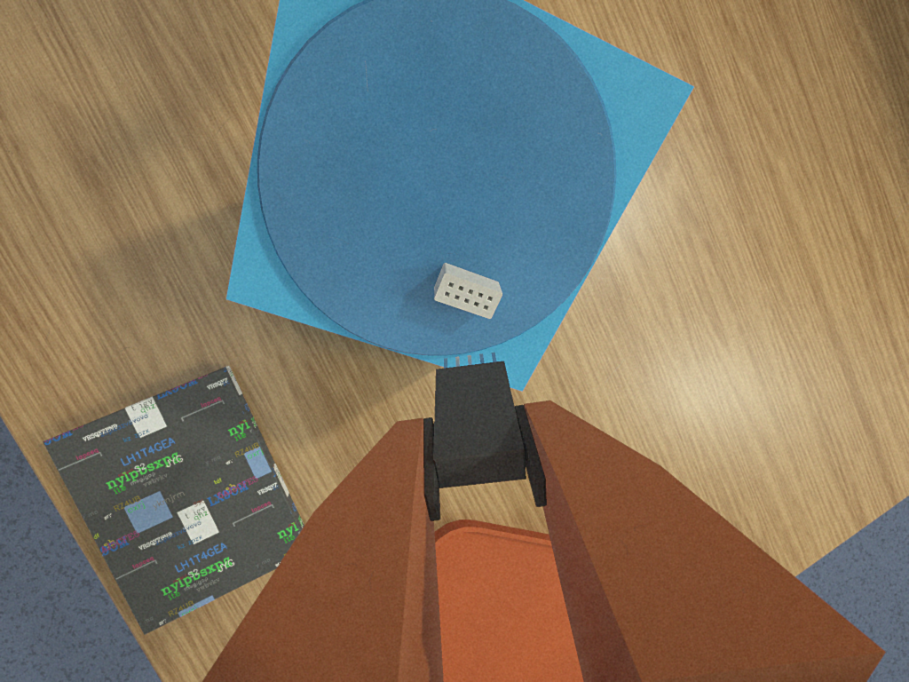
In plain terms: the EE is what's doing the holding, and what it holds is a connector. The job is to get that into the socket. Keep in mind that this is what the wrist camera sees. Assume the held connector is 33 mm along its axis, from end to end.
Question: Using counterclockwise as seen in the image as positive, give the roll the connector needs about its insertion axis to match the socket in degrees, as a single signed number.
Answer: -29.1
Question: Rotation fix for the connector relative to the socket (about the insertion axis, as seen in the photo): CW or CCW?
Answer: CW
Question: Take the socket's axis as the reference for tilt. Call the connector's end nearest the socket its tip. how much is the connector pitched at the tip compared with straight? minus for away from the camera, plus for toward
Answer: -1.7°
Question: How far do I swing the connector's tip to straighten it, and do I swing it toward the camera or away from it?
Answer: 1.7°, toward the camera
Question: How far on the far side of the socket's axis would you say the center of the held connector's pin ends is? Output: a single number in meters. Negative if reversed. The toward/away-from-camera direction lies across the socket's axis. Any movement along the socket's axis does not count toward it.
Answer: 0.007
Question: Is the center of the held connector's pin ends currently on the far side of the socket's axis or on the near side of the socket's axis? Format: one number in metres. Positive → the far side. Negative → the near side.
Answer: 0.007
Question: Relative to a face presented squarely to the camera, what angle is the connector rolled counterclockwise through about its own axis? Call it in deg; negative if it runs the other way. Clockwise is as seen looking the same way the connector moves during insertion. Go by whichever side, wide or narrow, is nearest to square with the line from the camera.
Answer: 1.8
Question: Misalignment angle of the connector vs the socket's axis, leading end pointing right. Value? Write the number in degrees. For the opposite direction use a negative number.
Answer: 1.3
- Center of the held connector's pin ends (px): (470, 361)
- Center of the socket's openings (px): (468, 296)
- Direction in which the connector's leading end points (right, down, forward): [-0.01, -0.47, 0.88]
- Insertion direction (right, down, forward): [-0.04, -0.49, 0.87]
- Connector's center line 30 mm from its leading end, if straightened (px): (484, 462)
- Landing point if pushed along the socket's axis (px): (464, 321)
